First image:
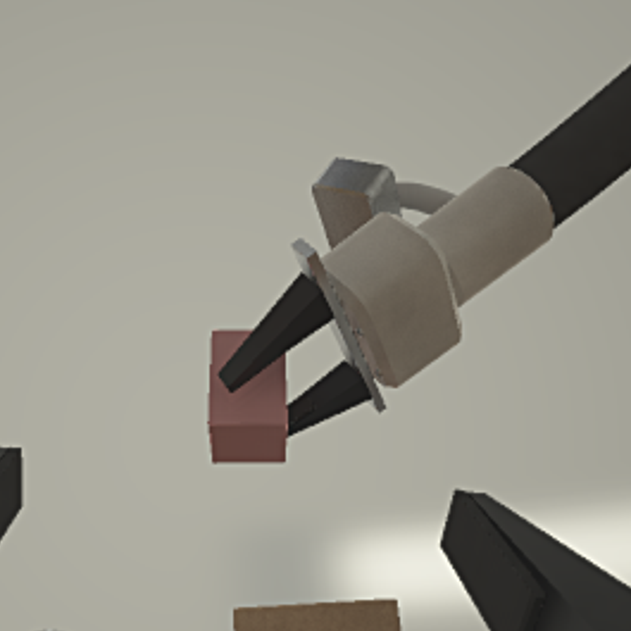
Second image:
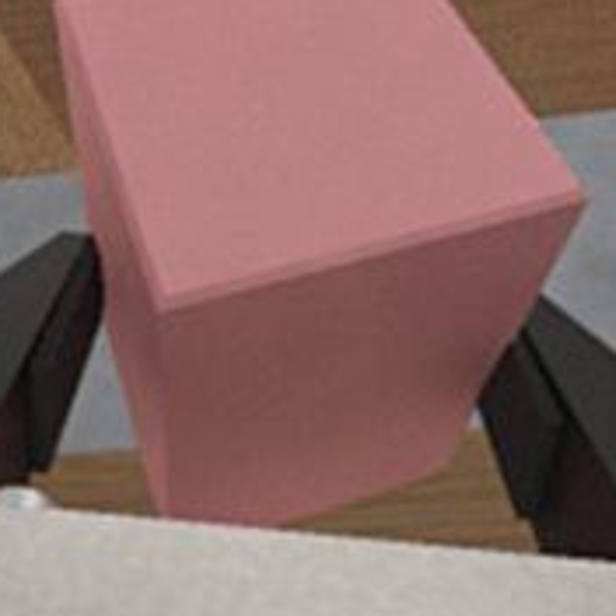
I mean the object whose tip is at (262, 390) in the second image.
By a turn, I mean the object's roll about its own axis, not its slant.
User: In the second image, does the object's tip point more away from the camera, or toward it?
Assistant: away
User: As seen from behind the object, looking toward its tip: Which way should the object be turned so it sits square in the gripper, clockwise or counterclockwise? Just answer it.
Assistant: clockwise
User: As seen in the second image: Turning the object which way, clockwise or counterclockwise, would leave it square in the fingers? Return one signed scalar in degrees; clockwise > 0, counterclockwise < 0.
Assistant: 23
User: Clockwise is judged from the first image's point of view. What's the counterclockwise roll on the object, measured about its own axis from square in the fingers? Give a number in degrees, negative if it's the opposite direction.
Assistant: -23
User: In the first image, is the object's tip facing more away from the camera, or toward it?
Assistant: toward
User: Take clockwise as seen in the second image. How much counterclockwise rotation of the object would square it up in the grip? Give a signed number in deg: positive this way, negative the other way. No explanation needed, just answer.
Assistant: -23
